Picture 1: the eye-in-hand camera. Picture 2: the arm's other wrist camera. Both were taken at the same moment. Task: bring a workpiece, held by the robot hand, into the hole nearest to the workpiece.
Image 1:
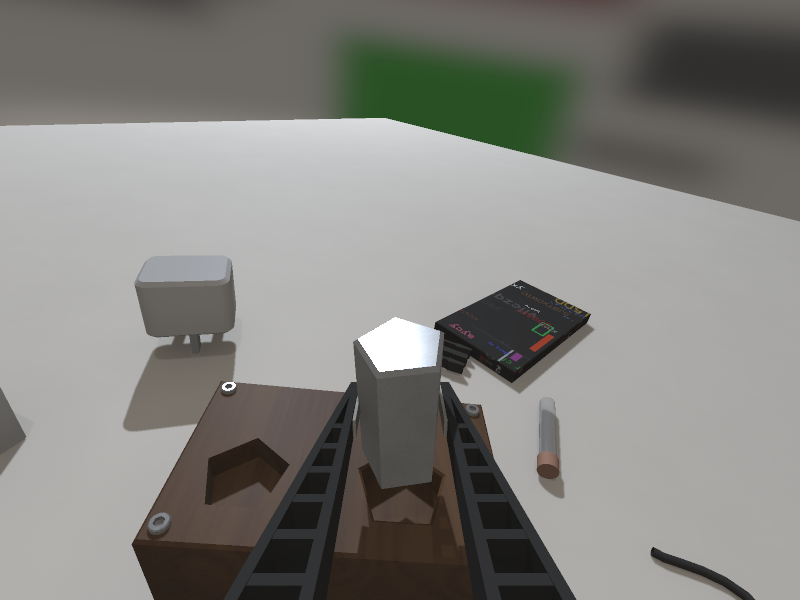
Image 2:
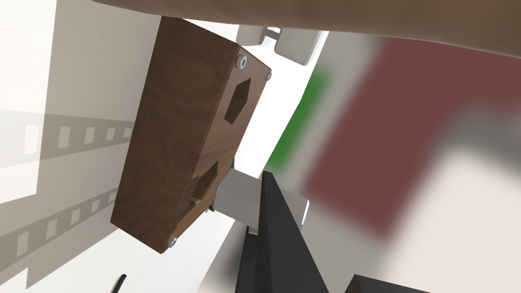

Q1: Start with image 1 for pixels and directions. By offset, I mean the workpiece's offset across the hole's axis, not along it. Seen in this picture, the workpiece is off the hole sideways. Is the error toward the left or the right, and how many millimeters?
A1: Toward the left, 2.3 mm
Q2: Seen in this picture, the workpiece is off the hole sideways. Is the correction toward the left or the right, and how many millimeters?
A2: Toward the right, 2.3 mm
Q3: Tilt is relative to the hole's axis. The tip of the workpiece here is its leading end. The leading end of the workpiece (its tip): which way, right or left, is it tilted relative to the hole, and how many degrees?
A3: Right, 7°
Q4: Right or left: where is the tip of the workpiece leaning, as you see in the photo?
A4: right
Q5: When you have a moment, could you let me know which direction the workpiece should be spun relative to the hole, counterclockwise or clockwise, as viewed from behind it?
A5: Clockwise
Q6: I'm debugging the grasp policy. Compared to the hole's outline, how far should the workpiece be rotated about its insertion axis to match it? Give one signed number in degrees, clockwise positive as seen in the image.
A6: 9°
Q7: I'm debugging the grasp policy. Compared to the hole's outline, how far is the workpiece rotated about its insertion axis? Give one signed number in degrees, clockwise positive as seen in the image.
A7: -9°
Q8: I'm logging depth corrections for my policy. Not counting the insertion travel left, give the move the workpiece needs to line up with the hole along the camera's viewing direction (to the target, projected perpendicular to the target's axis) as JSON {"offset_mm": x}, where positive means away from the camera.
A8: {"offset_mm": -3.4}
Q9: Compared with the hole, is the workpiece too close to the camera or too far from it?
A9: Too far
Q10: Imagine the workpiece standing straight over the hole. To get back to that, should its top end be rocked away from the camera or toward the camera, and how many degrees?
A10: Away from the camera, 4 degrees.
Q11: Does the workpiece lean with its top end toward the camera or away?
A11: toward
